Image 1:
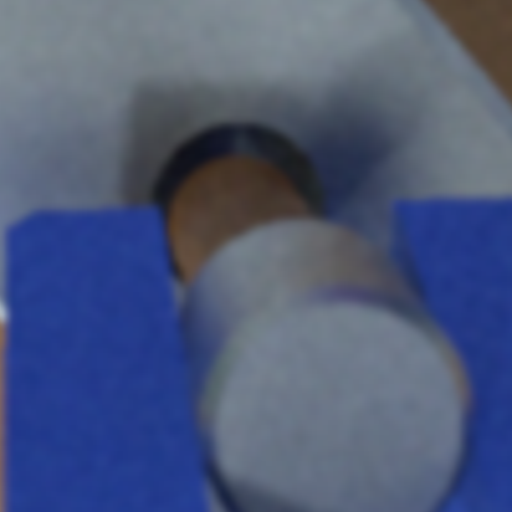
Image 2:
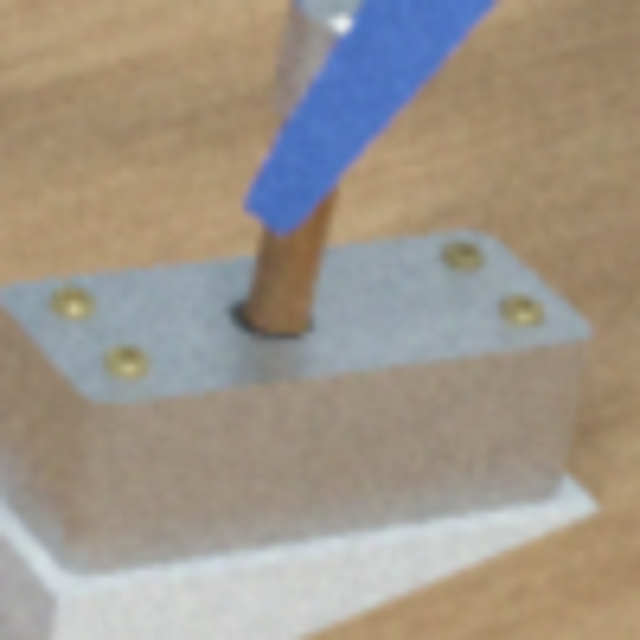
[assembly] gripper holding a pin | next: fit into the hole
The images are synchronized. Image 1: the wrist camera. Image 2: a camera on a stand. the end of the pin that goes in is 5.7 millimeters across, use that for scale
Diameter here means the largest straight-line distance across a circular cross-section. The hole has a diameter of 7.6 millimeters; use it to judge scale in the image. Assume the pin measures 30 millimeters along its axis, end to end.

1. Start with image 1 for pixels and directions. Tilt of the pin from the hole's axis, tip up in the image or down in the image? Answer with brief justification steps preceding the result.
Tip at (236, 224)
30 mm back along its center line: (338, 427)
If it were straight, that would be at (337, 382)
The difference has a component of 44.8 px down in the image
At about 31.58 px/mm, that's 44.8 / 31.58 = 1.4 mm
Its tail end leans asin(1.4 / 30) = 3° that way, so its tip points up in the image
So: up
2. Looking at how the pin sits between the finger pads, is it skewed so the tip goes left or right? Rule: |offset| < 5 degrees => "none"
none
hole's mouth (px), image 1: (238, 212)
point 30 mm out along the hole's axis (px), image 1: (339, 366)
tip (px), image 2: (276, 317)
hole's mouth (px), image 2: (271, 318)
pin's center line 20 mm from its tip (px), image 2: (321, 111)
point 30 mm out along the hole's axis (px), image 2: (323, 1)
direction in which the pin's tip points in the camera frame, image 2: [-0.23, 0.86, 0.45]
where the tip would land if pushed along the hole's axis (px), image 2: (276, 320)
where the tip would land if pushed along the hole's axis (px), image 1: (236, 223)
